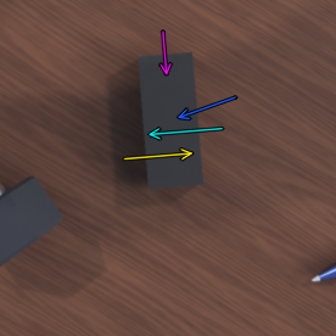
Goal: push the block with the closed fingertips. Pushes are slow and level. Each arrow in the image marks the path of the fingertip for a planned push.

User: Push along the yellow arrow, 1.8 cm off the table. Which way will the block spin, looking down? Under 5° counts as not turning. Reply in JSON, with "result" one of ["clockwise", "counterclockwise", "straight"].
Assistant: {"result": "counterclockwise"}
